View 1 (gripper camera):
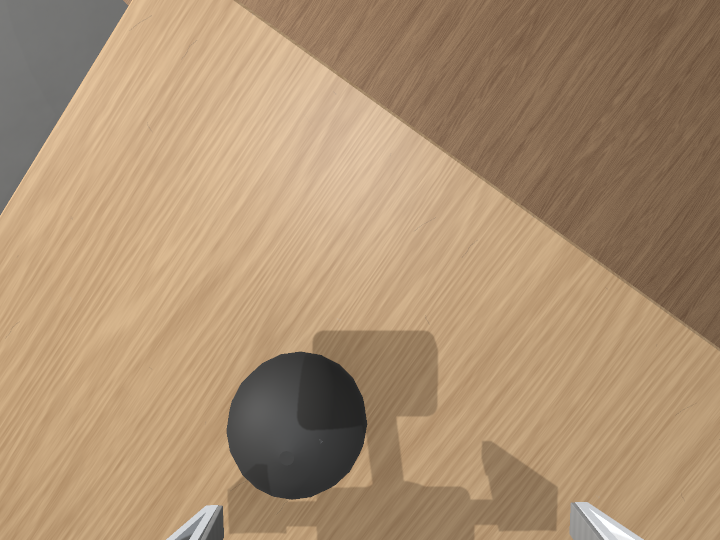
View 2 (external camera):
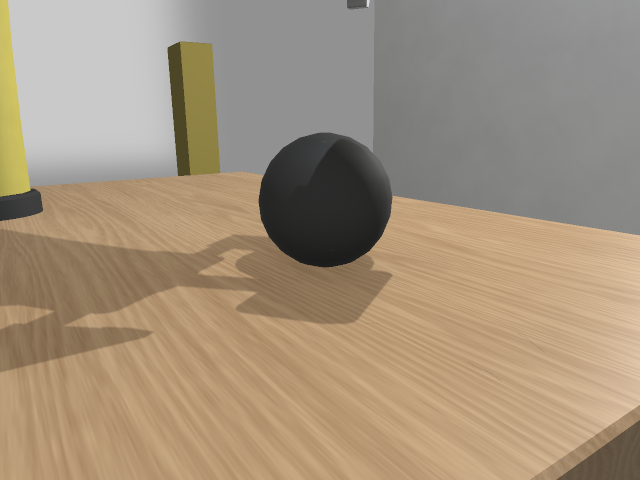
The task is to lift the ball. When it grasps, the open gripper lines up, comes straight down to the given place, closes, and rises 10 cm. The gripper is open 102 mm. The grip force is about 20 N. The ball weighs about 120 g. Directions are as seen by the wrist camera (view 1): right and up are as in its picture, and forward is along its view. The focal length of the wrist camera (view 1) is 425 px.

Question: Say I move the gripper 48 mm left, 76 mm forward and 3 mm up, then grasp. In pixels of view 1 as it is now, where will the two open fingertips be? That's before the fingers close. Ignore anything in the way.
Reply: [174, 420] and [389, 418]

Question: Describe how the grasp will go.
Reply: It slips out of the fingers as they lift.

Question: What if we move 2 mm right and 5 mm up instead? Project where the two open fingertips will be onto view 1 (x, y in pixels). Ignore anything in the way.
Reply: [229, 503] and [574, 500]

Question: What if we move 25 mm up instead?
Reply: [223, 436] and [569, 433]
